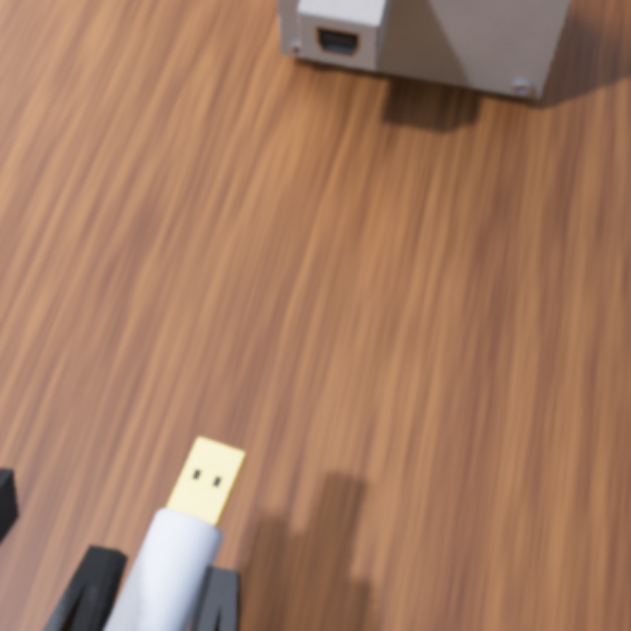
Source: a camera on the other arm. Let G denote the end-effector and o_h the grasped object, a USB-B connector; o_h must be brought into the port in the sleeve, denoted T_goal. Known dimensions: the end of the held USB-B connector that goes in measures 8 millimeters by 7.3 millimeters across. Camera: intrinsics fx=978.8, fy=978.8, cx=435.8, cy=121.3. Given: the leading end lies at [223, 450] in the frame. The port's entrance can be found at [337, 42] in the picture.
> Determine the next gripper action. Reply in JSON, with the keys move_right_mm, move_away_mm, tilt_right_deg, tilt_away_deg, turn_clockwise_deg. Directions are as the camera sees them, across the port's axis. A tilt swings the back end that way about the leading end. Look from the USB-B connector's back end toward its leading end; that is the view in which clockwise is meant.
{"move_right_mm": 1.5, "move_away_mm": -4.0, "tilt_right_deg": 9, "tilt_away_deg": 1, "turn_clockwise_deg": 0}
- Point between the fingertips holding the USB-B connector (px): [166, 560]
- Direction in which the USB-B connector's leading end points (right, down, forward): [0.29, -0.77, 0.57]
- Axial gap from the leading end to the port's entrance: 84.2 mm
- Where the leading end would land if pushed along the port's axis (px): [328, 51]
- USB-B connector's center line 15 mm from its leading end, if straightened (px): [198, 546]
